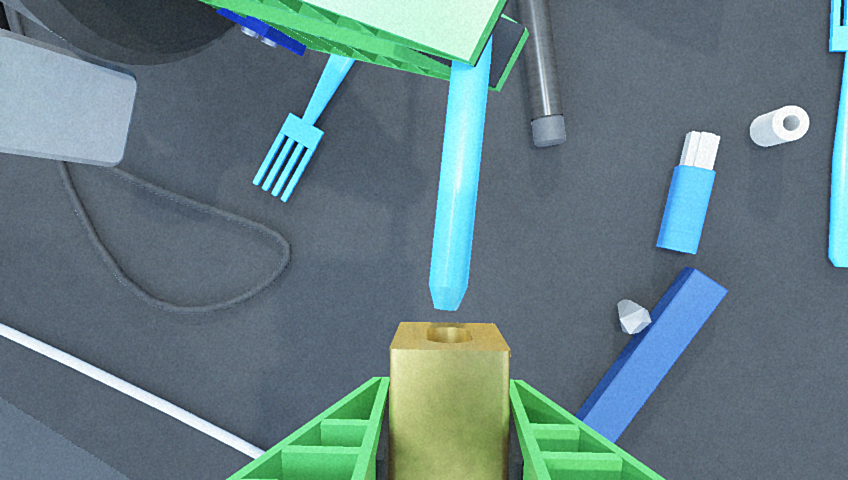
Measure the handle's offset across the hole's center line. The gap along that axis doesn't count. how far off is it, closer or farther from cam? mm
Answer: farther, 2.3 mm
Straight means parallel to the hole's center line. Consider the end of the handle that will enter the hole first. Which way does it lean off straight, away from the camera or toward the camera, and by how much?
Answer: Toward the camera, 3.0°
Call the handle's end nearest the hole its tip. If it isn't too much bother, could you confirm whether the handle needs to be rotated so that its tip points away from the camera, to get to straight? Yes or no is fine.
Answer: Yes
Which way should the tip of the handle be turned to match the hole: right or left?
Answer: Right
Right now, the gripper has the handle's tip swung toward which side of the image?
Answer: Left
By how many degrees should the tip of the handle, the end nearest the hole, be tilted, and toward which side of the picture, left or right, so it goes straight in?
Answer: 5.1° to the right
